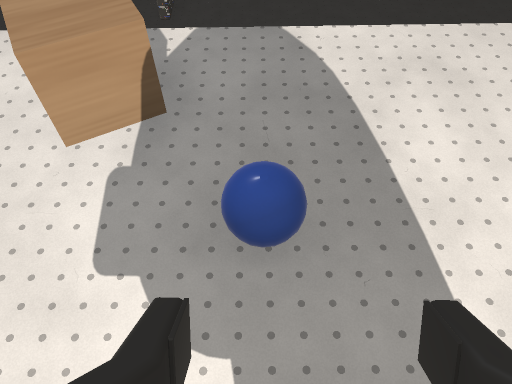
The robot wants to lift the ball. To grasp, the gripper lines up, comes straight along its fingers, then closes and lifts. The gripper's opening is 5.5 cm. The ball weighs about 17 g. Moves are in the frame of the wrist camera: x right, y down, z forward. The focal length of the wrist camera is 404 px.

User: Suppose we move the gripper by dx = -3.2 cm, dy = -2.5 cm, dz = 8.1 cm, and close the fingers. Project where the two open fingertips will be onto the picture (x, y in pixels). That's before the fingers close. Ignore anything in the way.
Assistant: (148, 208) and (273, 209)

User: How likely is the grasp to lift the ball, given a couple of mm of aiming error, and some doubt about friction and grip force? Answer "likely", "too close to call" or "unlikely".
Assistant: unlikely

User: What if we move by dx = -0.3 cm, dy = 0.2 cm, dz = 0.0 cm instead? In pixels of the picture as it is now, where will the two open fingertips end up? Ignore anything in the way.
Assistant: (178, 334) and (407, 337)

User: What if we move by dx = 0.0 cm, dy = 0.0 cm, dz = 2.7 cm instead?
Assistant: (204, 298) and (384, 300)

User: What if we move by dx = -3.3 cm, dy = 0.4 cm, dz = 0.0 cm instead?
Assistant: (55, 343) and (283, 346)

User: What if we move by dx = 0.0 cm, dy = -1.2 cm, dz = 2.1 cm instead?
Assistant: (202, 263) and (390, 265)

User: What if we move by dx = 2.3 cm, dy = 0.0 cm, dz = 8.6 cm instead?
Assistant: (272, 264) and (393, 265)

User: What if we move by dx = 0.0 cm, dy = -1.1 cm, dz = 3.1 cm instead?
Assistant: (206, 261) and (379, 262)

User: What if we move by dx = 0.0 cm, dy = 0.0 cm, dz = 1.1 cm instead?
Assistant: (197, 313) and (403, 316)
